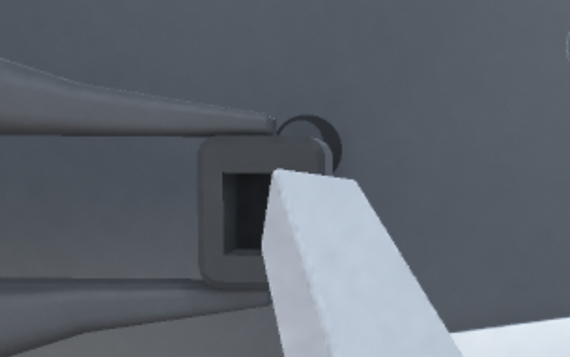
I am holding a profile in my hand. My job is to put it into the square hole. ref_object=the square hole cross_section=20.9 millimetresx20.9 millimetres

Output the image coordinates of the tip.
(309, 216)
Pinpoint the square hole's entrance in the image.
(264, 214)
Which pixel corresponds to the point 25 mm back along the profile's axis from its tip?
(321, 247)
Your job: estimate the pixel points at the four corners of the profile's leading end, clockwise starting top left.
(273, 168), (358, 180), (344, 262), (260, 251)
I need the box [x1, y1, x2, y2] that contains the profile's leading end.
[260, 168, 358, 262]
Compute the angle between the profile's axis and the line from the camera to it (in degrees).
16.0
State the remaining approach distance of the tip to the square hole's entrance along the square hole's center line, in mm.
Can't tell exactly from nearly end-on: probably 6 to 35 mm. A look from the side would settle it.
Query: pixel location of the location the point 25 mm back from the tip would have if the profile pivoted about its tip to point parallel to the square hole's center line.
(297, 222)
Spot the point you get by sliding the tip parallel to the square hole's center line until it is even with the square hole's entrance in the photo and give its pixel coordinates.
(318, 212)
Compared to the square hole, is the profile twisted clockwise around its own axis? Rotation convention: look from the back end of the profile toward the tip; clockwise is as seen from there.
yes
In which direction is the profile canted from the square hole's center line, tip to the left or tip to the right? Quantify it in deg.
11.5° left
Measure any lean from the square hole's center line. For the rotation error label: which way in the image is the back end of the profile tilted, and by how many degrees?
Right, 11.5°
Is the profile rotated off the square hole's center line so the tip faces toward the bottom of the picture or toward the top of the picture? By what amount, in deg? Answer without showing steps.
12.2° up
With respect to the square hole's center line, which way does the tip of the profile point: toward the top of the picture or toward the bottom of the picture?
up
